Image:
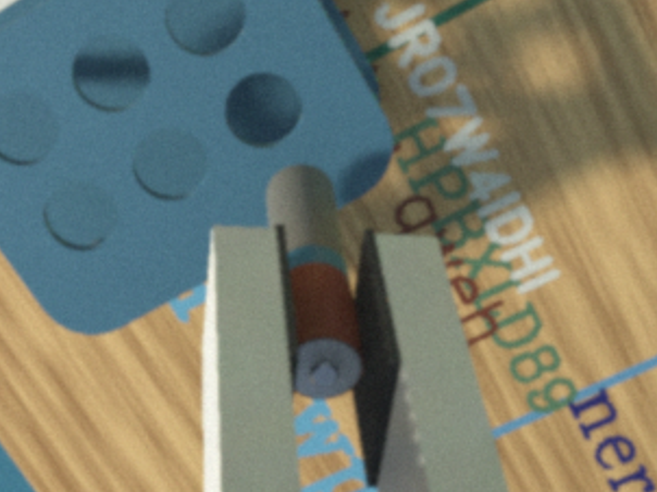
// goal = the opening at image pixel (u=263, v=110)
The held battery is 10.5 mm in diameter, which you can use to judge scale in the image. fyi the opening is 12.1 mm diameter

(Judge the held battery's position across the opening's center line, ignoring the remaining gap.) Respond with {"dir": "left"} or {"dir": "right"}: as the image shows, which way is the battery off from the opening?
{"dir": "right"}
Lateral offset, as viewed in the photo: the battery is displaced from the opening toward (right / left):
Right
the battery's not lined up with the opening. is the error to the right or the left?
to the right
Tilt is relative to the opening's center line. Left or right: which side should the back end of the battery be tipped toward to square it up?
Left
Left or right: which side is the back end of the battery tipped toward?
Right
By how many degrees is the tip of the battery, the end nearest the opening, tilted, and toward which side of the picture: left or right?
2.6° to the left
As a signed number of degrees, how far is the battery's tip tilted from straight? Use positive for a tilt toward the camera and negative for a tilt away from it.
+10.2°
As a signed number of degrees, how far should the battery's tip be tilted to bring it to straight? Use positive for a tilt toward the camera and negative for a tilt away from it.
-10.2°
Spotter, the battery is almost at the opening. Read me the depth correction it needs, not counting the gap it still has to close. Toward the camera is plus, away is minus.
+11.5 mm
